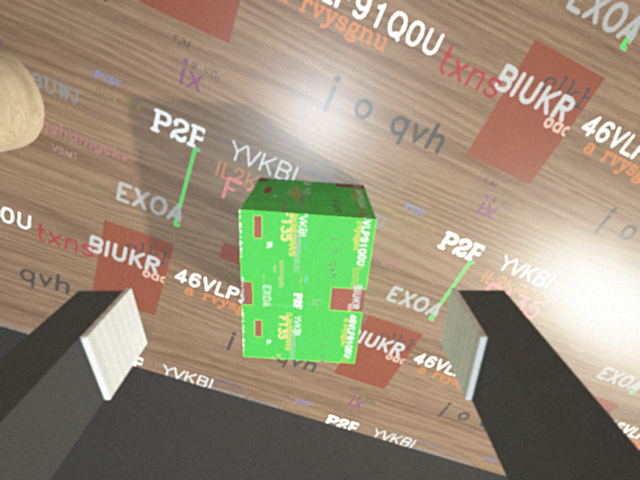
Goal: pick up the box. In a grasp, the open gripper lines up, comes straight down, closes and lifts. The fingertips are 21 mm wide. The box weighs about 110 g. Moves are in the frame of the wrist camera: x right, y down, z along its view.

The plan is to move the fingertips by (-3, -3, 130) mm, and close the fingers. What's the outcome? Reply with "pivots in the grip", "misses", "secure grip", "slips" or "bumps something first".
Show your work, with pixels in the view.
Open fingertips: (235, 269) and (371, 269)
Their height above the table: 23 mm
Way in: clear.
The fingers overlap it by 40 mm from their tips.
Width at the pads: 72 mm
Once gripped, the pads press on it about 5° from head-on.
Weight: about 110 g
Center of mass: (305, 267), 6 mm horizontally from the middle of where it's gripped
The pads can hold that.
Answer: secure grip
